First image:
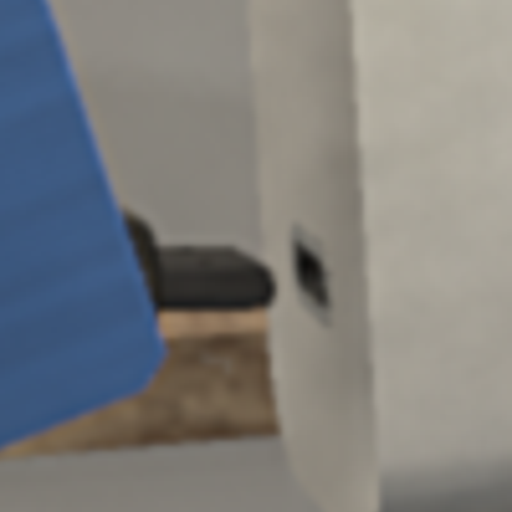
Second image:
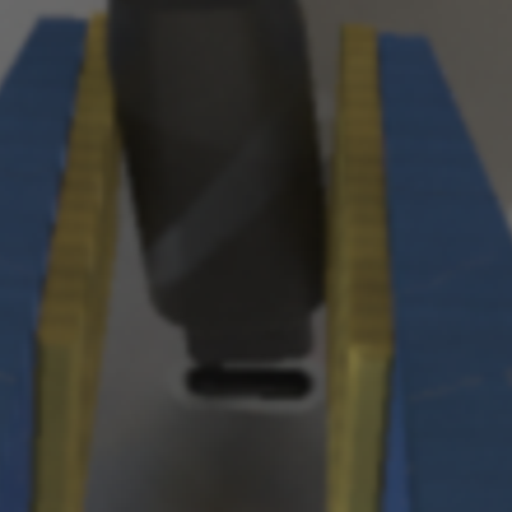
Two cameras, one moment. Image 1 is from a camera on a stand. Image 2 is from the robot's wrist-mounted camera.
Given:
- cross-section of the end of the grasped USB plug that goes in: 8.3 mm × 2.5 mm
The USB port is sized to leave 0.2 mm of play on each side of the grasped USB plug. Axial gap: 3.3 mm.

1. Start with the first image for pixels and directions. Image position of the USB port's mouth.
(310, 274)
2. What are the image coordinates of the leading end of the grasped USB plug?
(252, 277)
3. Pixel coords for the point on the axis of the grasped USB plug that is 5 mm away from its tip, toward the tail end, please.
(164, 278)
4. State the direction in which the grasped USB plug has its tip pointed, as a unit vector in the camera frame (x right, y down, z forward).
[0.88, -0.01, 0.47]
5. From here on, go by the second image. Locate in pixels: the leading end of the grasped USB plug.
(251, 349)
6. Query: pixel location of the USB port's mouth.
(248, 382)
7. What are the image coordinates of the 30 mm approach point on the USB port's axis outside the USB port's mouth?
(271, 34)
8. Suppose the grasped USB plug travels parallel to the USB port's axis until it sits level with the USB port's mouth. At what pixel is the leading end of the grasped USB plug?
(248, 384)
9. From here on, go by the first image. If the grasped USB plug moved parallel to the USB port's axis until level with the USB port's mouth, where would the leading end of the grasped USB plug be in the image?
(310, 271)
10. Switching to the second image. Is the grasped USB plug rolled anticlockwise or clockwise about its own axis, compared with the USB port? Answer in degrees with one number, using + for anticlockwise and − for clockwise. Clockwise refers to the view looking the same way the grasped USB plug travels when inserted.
-1
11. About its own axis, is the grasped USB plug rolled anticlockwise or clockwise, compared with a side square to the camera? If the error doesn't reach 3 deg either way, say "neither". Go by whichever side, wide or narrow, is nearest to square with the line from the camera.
clockwise
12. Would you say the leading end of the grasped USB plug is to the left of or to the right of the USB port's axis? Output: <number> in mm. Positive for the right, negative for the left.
0.0
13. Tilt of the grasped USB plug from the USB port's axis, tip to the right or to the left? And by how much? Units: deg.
7 deg right
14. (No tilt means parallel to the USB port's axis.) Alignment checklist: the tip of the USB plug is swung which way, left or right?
right
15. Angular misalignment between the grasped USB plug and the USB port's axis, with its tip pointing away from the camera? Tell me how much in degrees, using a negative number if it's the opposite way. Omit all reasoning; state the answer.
7
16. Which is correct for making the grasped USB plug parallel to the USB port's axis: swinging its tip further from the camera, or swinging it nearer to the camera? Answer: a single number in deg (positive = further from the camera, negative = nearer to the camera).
-7
